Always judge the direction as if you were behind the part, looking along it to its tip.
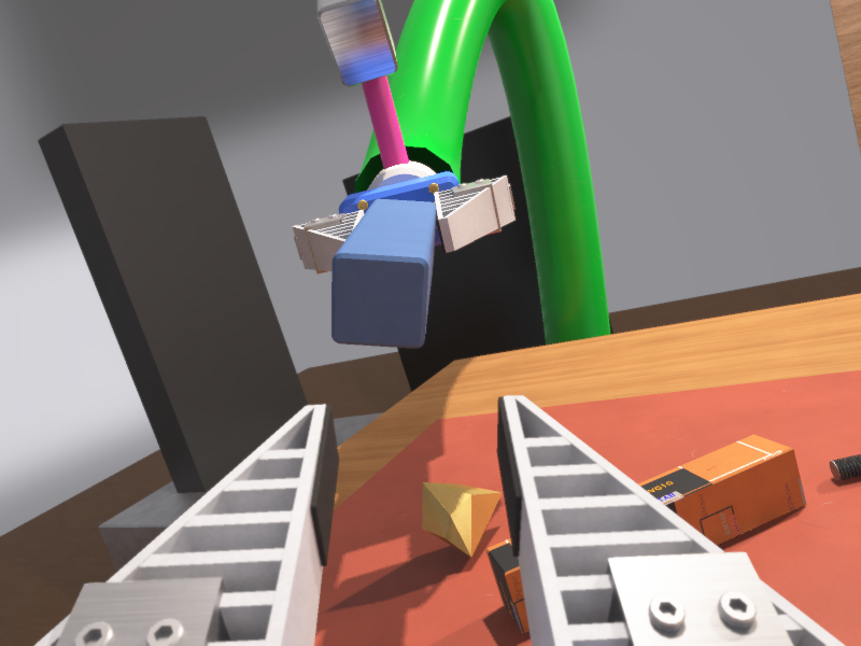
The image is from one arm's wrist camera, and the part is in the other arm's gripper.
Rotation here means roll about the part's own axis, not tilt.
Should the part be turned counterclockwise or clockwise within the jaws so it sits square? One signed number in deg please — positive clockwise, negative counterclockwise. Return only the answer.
16
